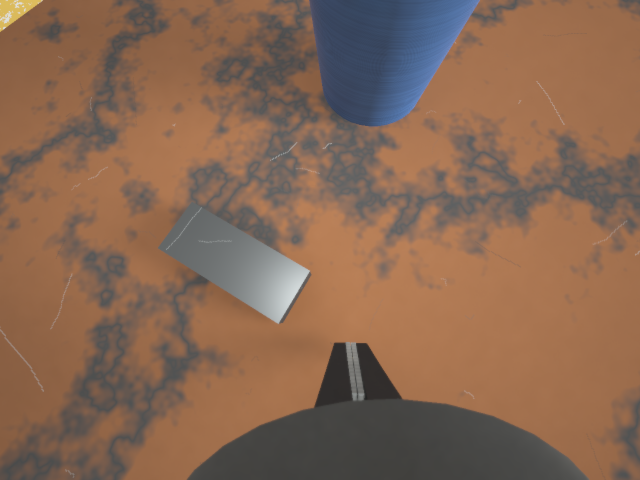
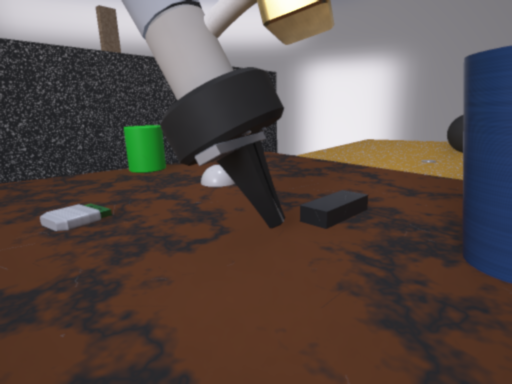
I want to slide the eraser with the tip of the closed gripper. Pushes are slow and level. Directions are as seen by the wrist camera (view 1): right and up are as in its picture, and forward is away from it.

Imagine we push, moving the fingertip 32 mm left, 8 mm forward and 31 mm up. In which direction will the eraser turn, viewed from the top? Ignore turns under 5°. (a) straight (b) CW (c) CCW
c

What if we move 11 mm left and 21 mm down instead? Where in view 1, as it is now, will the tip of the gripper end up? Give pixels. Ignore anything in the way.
(321, 406)

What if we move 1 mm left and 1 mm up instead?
(346, 349)
